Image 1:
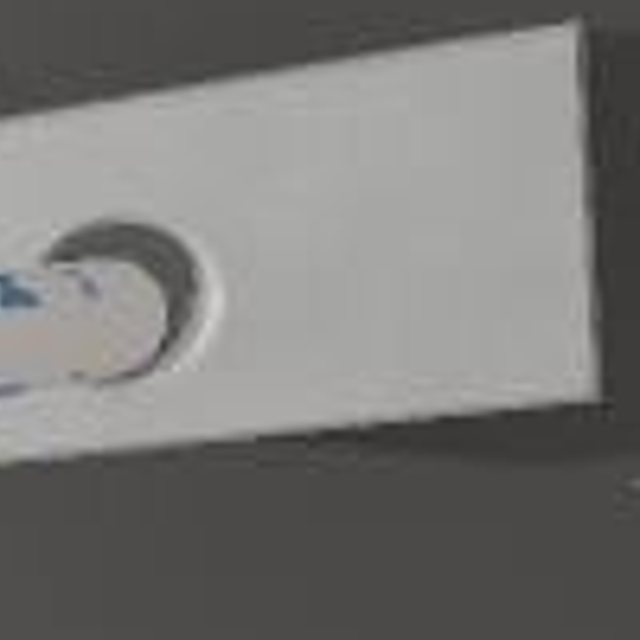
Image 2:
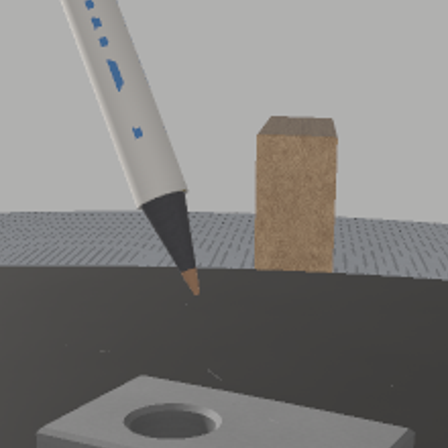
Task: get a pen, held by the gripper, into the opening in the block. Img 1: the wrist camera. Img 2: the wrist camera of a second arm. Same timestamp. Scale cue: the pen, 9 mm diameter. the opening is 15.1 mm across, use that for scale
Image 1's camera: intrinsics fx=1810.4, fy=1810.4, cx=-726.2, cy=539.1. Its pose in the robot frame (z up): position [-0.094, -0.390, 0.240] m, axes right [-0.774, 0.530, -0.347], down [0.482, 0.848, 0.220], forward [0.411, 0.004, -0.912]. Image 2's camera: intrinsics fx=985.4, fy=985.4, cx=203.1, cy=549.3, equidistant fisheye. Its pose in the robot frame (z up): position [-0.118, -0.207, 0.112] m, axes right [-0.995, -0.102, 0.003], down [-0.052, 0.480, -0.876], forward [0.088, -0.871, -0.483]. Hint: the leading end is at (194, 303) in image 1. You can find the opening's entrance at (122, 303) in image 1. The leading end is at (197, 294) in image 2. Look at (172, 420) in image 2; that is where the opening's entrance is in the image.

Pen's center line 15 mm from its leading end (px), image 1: (117, 315)
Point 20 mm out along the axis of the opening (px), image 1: (141, 327)
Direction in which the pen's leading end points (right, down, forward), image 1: [0.73, -0.15, 0.66]
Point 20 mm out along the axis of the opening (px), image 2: (171, 309)
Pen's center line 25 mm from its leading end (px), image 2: (147, 156)
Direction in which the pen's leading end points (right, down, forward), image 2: [0.33, 0.93, 0.17]
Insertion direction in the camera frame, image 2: [0.00, 0.88, 0.48]
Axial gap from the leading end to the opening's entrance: 22.6 mm
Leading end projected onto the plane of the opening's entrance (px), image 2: (197, 421)
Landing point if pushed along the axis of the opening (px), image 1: (166, 279)

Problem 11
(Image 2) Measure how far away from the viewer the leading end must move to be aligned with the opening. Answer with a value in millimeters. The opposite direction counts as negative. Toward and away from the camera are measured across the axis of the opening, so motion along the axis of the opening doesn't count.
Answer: 0.5

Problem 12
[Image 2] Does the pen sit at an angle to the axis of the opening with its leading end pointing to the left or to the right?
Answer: Right

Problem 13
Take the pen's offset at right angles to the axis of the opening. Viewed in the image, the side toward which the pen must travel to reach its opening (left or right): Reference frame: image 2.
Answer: Left

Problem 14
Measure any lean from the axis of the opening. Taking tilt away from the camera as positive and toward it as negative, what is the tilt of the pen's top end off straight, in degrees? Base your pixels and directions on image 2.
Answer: +19°

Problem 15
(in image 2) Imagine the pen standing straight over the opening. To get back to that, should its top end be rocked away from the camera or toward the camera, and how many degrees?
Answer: Toward the camera, 19 degrees.
